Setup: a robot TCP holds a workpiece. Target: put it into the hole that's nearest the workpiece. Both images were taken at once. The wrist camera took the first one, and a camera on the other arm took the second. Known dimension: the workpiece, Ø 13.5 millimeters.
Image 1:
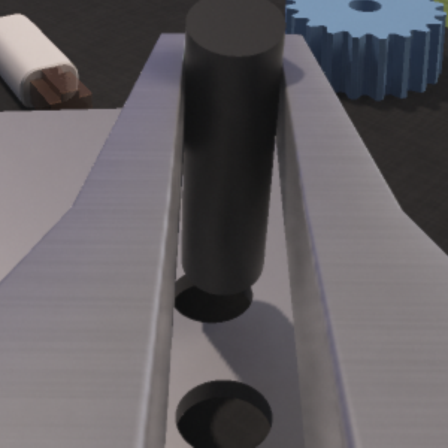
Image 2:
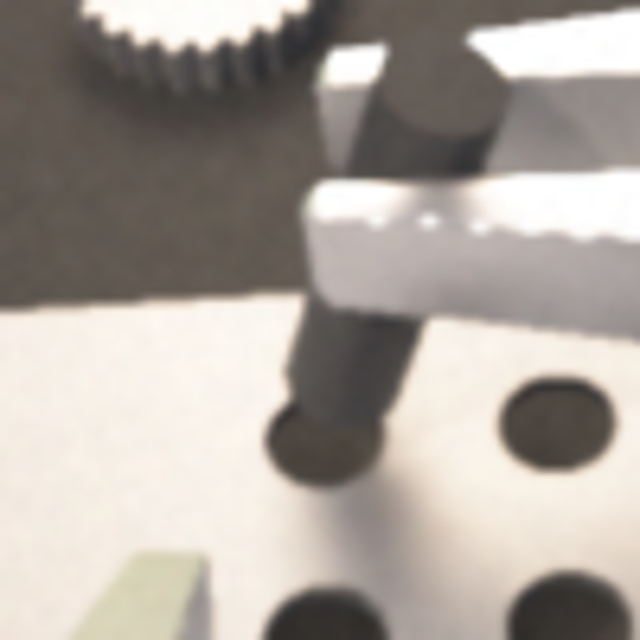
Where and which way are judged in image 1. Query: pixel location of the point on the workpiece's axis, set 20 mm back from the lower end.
[227, 174]

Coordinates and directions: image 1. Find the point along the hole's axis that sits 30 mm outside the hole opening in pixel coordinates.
[213, 135]

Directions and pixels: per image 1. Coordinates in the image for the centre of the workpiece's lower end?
[222, 258]

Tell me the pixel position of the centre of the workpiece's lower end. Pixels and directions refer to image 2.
[343, 377]

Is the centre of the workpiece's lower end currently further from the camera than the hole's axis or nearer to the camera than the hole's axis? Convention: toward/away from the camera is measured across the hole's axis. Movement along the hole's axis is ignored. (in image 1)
nearer

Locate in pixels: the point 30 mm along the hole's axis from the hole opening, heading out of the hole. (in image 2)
[297, 274]

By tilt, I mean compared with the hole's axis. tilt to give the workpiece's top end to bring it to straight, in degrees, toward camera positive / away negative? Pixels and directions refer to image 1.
-16.5°

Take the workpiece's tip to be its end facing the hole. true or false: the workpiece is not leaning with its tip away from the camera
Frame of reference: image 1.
false

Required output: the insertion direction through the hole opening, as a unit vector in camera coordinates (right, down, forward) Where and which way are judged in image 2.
[0.03, 0.63, 0.78]

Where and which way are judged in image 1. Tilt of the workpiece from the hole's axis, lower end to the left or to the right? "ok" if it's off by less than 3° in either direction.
ok

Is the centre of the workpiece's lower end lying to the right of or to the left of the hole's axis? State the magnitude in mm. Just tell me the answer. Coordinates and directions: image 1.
1.8 mm right

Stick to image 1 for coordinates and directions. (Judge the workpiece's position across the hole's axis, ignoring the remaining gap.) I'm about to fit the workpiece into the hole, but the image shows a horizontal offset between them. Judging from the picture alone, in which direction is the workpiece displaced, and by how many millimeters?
Right, 1.8 mm.

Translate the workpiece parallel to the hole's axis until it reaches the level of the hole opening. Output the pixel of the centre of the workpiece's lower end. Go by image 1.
[222, 305]

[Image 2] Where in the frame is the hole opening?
[325, 437]

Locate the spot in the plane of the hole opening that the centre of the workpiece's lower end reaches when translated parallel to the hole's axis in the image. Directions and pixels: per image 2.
[350, 424]

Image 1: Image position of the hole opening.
[211, 294]

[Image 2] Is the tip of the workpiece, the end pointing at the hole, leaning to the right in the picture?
No
